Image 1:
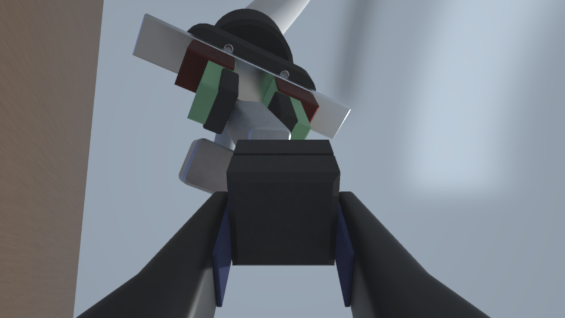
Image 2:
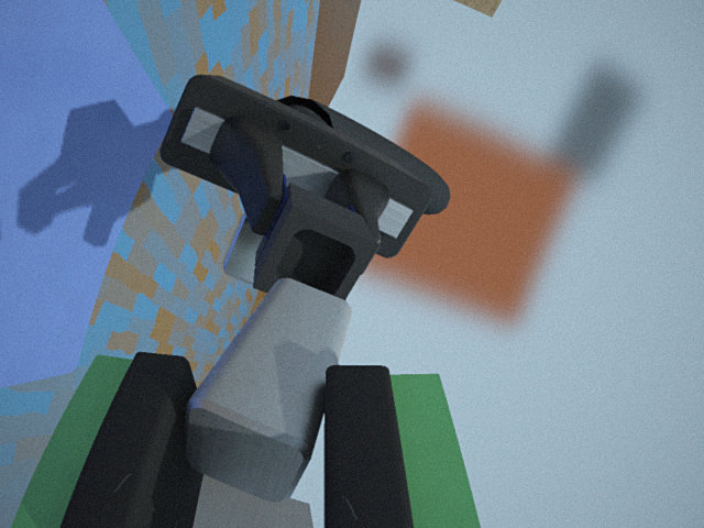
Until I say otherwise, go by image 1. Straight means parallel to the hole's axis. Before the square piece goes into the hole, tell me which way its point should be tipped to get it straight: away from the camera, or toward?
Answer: Toward

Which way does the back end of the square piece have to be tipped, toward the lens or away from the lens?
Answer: Away from the lens

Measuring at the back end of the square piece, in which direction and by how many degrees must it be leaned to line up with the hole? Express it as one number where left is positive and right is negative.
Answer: -19°

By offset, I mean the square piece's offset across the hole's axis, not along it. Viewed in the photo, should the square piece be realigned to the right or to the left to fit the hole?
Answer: Right

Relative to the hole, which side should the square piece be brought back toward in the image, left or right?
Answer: Right

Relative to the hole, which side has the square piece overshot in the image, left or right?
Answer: Left
